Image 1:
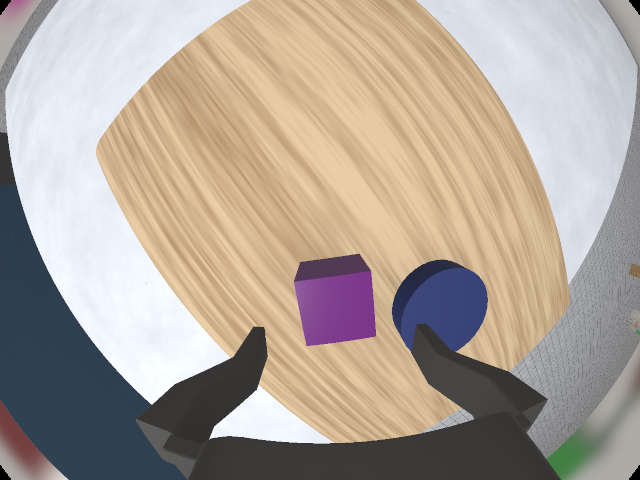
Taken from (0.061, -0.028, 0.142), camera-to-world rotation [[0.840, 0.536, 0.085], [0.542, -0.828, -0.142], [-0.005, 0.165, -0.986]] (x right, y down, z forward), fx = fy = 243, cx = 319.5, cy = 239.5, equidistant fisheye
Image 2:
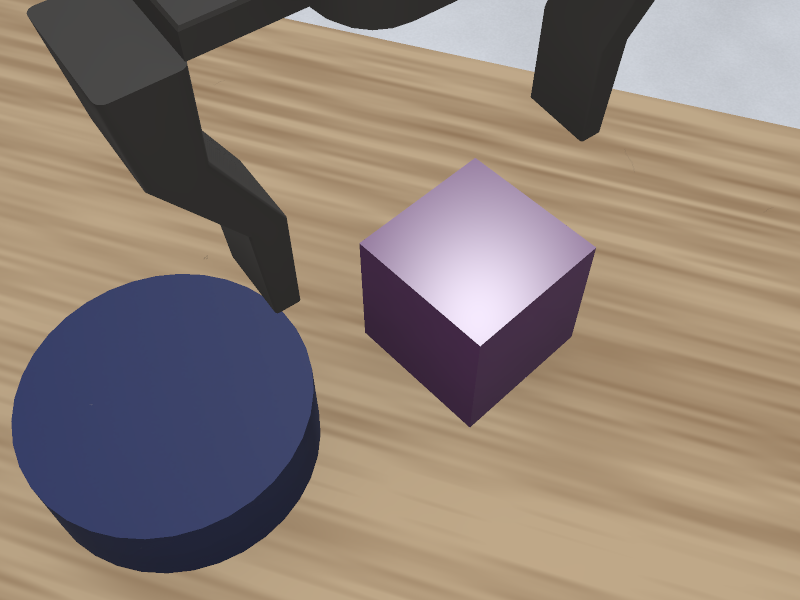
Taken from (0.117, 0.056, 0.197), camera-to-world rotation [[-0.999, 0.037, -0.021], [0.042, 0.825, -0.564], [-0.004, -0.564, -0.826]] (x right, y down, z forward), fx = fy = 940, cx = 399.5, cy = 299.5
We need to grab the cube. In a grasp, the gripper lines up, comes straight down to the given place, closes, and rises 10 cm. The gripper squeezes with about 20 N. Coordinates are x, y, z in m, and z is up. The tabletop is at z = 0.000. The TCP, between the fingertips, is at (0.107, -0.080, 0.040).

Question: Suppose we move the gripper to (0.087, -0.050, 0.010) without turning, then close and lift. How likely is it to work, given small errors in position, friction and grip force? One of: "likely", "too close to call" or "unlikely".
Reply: likely

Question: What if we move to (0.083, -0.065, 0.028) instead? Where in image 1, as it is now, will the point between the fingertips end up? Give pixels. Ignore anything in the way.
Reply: (318, 288)

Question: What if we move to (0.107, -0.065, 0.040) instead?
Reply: (359, 321)

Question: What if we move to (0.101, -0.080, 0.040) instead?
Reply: (331, 339)

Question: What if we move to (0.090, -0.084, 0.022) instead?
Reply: (309, 317)

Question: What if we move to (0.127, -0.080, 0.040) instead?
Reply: (374, 359)

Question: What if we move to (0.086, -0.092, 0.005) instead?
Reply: (299, 311)

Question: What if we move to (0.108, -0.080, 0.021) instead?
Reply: (341, 326)
